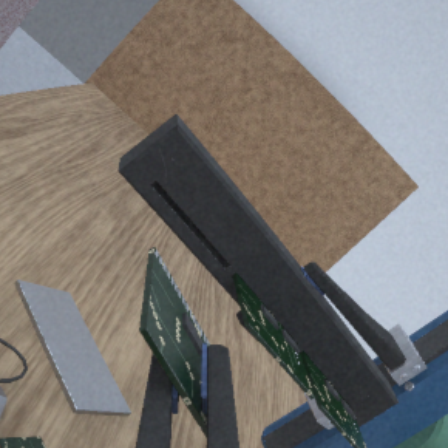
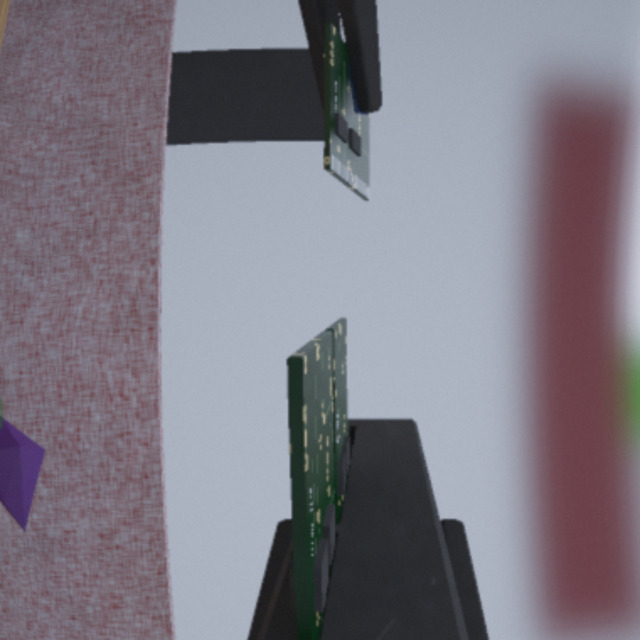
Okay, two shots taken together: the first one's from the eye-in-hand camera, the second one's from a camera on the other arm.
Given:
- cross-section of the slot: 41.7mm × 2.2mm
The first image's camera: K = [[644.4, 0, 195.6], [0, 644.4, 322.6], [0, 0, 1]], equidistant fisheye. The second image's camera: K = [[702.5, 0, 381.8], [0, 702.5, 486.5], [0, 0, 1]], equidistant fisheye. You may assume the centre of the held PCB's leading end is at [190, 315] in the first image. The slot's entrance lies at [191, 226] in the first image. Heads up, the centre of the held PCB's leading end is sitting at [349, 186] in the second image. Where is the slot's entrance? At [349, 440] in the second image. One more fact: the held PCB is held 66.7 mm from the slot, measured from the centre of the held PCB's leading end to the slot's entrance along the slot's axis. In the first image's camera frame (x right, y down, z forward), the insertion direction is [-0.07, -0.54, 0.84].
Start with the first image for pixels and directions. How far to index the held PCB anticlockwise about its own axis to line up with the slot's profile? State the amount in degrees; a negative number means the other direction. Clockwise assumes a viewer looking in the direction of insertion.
12

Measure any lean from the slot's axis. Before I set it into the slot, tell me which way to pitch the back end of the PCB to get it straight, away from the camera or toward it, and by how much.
Away from the camera by 3°

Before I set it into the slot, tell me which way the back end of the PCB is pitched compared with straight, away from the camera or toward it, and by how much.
Toward the camera by 3°

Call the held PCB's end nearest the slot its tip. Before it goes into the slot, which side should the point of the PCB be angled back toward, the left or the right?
It should be angled back toward the left.

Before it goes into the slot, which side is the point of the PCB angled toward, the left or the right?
It's angled toward the right.

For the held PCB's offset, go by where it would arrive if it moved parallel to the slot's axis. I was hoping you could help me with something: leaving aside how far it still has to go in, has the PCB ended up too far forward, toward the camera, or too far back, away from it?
forward

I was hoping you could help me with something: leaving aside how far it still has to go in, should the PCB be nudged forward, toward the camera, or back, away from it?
back

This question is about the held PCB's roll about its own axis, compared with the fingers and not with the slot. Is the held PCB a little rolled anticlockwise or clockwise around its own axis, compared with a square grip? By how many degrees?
anticlockwise, 27°
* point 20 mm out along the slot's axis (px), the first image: [195, 251]
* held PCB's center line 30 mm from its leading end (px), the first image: [191, 383]
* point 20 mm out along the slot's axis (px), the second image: [348, 364]
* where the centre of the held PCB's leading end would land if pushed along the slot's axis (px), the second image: [350, 434]
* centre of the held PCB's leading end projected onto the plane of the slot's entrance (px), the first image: [179, 212]

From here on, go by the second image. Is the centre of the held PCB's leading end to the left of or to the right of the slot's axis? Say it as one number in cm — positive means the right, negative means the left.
0.02
